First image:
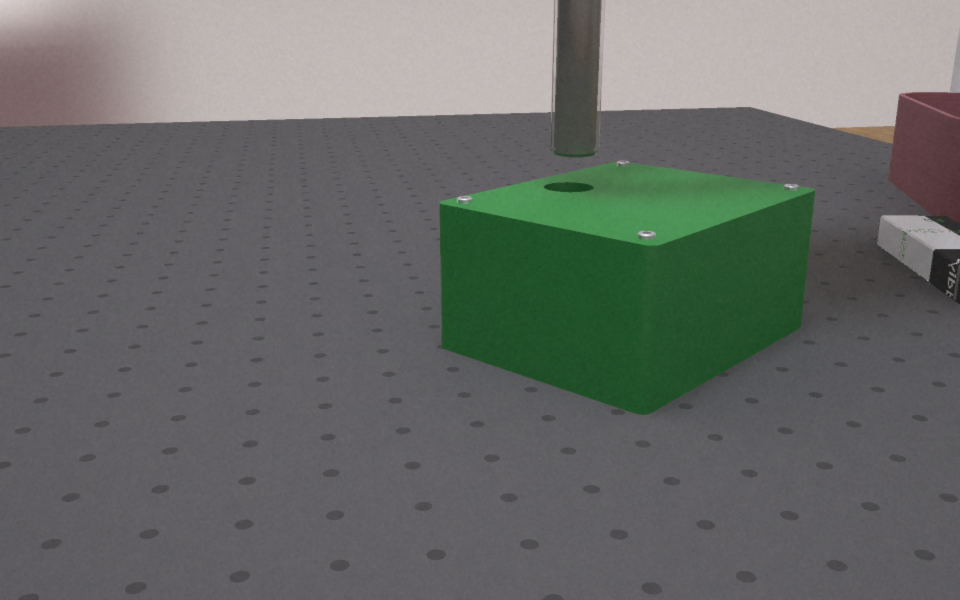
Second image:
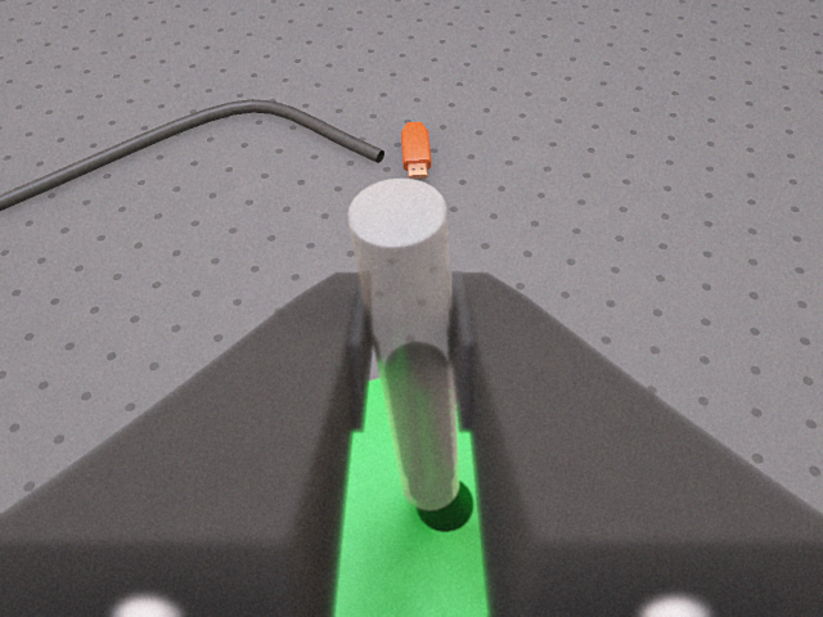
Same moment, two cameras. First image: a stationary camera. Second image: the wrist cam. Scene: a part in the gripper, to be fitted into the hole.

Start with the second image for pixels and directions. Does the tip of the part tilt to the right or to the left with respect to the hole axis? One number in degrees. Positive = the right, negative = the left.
3

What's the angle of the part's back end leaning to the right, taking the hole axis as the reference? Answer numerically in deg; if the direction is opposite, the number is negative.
-3

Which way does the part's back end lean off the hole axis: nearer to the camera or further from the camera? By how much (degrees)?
further, 1°
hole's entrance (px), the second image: (444, 503)
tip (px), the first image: (574, 152)
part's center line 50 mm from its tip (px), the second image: (415, 361)
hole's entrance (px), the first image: (568, 187)
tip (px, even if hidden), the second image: (430, 484)
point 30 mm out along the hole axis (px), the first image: (571, 77)
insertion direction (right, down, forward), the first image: [0.00, 0.95, 0.31]
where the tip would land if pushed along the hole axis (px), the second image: (430, 501)
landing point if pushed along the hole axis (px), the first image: (573, 189)
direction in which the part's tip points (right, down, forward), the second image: [0.07, 0.62, 0.78]
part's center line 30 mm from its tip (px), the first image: (578, 39)
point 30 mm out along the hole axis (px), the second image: (447, 447)

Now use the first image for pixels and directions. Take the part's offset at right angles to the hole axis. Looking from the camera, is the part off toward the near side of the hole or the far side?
Near side

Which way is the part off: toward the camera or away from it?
Toward the camera, 3.2 mm.

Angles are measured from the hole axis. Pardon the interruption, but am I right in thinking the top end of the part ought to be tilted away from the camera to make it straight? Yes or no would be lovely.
Yes

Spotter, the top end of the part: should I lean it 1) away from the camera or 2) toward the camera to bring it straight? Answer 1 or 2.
1

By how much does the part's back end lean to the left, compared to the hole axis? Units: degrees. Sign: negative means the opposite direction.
0
